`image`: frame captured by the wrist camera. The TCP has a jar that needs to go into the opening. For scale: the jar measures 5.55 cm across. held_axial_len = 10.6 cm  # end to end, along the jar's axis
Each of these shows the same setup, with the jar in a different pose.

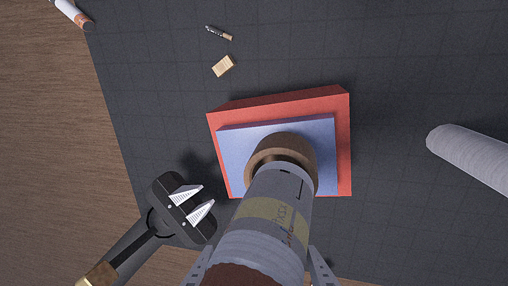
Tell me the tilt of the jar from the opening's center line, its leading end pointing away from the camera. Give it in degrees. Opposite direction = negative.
-7
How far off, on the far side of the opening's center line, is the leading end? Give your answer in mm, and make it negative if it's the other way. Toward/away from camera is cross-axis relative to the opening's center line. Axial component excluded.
-3
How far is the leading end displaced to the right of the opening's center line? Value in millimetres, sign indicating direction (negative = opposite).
4
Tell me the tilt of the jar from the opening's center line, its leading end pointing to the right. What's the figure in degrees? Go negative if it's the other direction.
5
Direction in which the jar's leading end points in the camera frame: [0.30, -0.47, 0.83]
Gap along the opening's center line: 8 mm

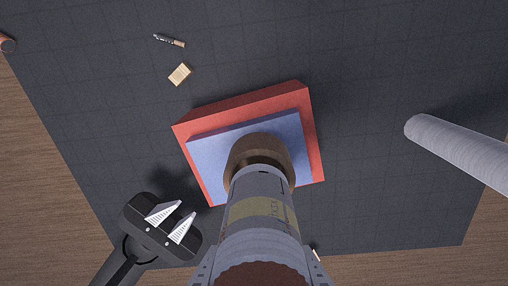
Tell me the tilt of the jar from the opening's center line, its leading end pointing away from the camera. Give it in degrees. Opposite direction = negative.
0
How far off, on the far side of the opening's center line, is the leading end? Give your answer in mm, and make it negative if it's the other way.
0
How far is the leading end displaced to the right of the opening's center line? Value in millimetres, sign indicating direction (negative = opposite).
0
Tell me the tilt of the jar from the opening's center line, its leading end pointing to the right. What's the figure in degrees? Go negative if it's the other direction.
0
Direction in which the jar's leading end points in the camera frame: [0.00, -0.41, 0.91]
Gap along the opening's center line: 10 mm

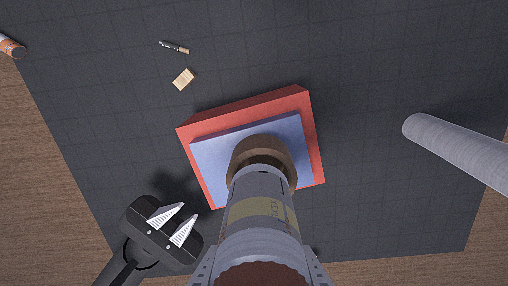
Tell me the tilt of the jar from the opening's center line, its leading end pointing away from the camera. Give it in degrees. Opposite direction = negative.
-3
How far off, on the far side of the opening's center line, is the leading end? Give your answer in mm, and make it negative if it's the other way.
-1
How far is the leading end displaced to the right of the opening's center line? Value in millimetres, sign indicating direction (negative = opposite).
-2
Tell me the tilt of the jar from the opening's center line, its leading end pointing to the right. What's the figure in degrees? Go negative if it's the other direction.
0
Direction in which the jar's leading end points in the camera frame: [0.00, -0.41, 0.91]
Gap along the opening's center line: 13 mm

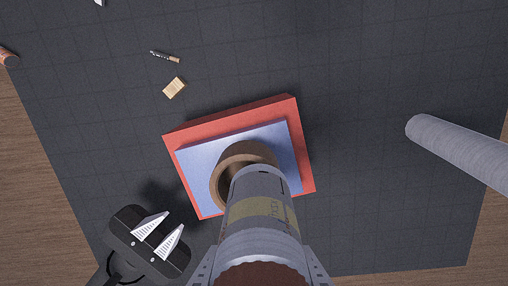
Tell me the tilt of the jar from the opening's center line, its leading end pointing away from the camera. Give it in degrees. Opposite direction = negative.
-6
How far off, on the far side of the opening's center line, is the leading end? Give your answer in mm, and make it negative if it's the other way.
-5
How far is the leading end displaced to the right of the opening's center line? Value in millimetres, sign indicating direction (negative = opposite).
13
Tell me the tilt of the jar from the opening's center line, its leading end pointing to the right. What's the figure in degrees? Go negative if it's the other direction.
0
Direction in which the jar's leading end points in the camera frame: [0.00, -0.41, 0.91]
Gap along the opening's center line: 5 mm
